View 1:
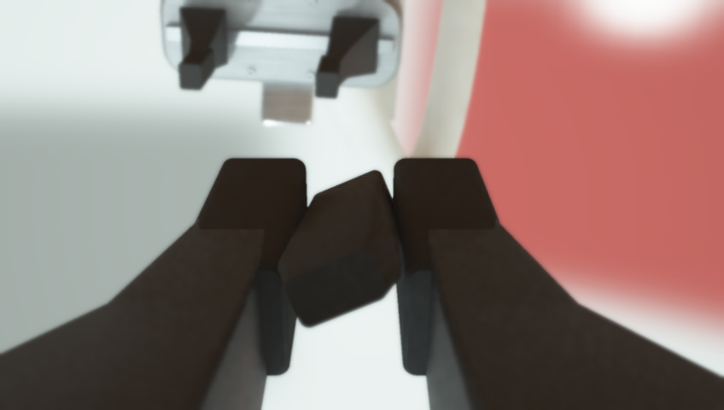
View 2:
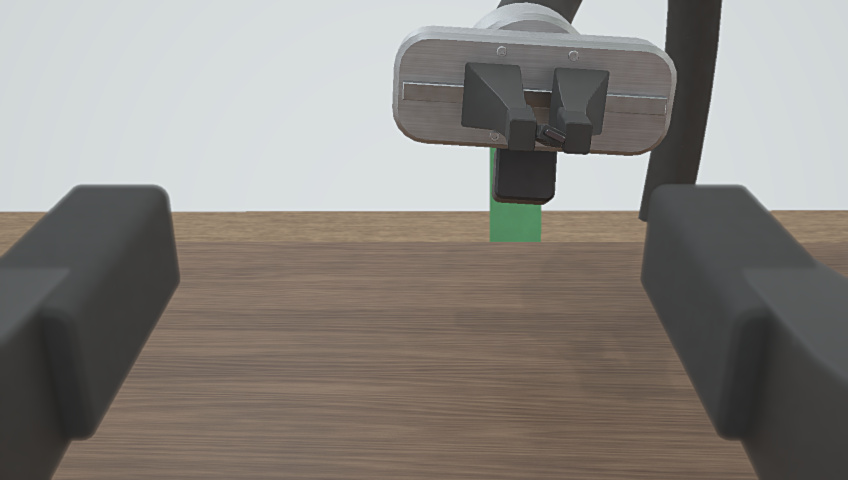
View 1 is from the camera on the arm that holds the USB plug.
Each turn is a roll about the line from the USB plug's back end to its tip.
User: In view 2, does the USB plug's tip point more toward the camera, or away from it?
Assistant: Toward

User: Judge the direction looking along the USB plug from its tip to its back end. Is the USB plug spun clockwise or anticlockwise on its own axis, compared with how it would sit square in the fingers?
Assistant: Clockwise

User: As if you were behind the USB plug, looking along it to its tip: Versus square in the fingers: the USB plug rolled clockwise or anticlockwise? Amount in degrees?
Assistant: 23° anticlockwise

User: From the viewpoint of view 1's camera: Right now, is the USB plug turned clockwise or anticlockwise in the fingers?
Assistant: Anticlockwise
